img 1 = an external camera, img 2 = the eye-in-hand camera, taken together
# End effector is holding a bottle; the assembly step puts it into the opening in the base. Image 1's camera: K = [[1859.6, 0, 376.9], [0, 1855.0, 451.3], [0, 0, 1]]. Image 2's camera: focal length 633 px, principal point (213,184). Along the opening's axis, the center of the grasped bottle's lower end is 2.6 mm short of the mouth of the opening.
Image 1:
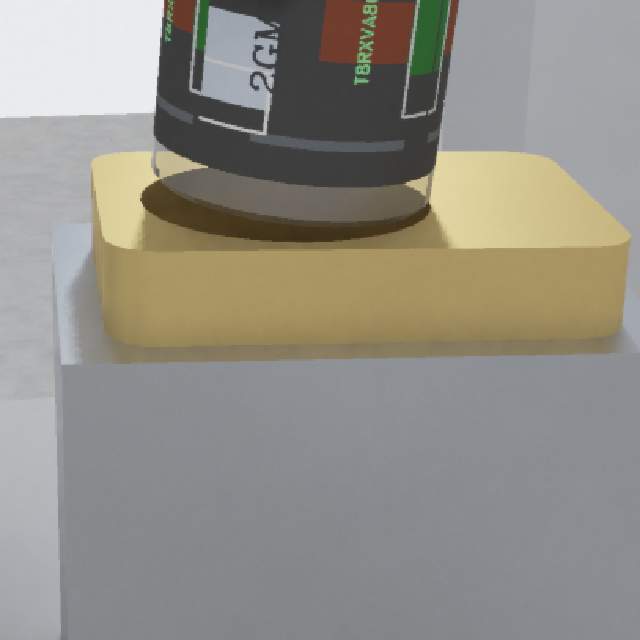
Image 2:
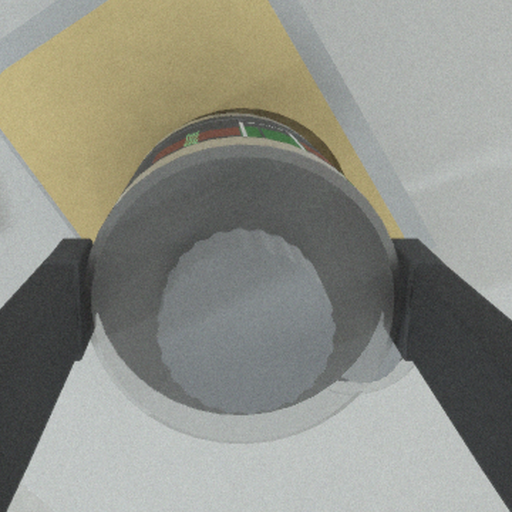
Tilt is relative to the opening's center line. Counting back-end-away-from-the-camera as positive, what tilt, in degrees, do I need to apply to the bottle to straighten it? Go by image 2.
5 degrees
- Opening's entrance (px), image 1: (286,199)
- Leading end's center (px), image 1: (290,185)
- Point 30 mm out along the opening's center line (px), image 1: (289,65)
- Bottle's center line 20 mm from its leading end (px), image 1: (300,97)
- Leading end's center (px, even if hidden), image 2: (233,220)
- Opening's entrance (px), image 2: (241,216)
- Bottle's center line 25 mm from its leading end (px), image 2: (236,246)
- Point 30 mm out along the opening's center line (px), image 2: (248,257)
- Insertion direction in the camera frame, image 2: [-0.02, -0.29, 0.96]
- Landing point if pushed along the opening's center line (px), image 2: (232,217)
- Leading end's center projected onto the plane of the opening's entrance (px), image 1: (290,197)
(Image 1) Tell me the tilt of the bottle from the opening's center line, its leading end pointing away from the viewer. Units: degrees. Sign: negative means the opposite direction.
1
